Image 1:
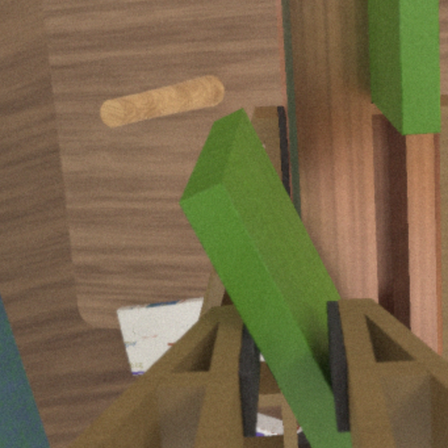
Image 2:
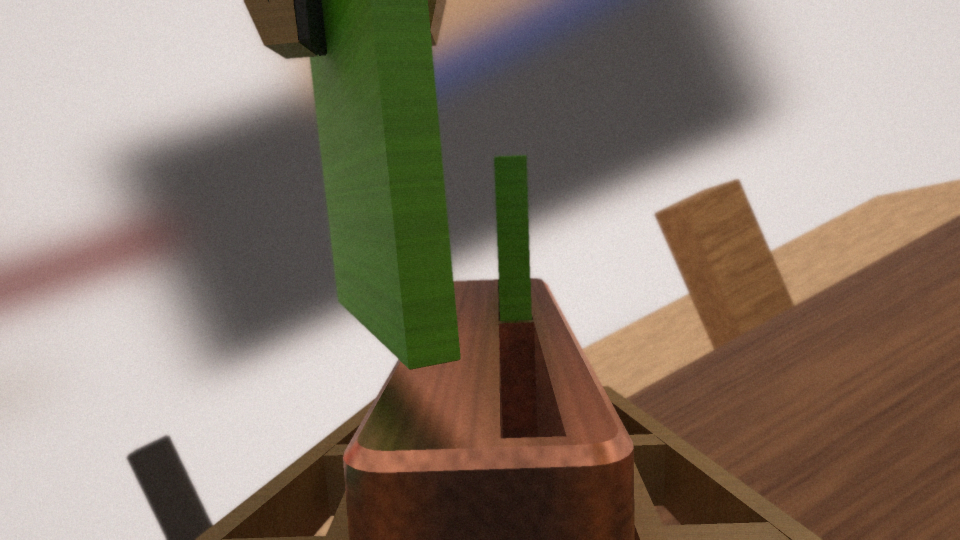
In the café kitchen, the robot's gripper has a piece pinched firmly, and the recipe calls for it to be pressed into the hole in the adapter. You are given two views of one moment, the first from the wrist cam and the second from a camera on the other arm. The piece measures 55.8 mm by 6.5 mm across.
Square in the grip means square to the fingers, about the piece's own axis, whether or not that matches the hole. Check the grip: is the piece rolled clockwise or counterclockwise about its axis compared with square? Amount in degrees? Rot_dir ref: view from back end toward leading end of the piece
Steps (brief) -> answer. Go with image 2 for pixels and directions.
Across its leading end, its midline runs from [364, 327] to [403, 321]
Square in the fingers, that would run from [364, 325] to [404, 322]
So it's rolled about 23° counterclockwise
Answer: Counterclockwise, 23 degrees

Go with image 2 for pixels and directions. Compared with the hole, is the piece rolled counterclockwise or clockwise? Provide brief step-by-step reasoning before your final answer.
Across its leading end, its midline runs from [364, 327] to [403, 321]
Matched to the hole, that would run from [364, 325] to [404, 322]
So it's rolled about 23° counterclockwise
Answer: Counterclockwise

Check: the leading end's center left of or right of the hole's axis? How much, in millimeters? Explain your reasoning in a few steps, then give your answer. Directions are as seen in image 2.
Leading end at [384, 324], hole at [522, 362]
Gap along the axis ≈ 5.6 mm
Pushed straight in, it lands at [386, 358]
Its miss has a component of 135.6 px left
Scale that way ≈ 6.38 px/mm
Offset = 135.6 / 6.38 = 21.3 mm
Answer: Left, 21.3 mm

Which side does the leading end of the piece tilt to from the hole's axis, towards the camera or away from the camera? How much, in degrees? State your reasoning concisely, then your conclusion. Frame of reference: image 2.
Leading end at [384, 324]
30 mm back along its center line: [363, 134]
If it were straight, that would be at [372, 134]
The difference has a component of 0.0 px towards the camera
At about 1.01 px/mm, that's 0.0 / 1.01 = 0.0 mm
Its back end leans asin(0.0 / 30) = 0° that way
Answer: 0 degrees

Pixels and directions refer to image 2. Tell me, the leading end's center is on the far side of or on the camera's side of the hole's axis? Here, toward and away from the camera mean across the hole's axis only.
Far side
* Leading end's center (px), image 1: [290, 234]
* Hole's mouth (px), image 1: [392, 242]
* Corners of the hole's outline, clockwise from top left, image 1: [371, 114], [405, 112], [411, 361], [380, 363]
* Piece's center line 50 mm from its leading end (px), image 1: [293, 350]
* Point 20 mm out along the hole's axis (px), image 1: [410, 278]
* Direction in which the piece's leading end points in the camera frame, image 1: [0.00, -0.23, 0.97]
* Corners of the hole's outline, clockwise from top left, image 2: [498, 323], [534, 322], [566, 436], [500, 438]
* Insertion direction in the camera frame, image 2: [0.04, 0.99, 0.12]
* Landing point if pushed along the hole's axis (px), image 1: [289, 225]
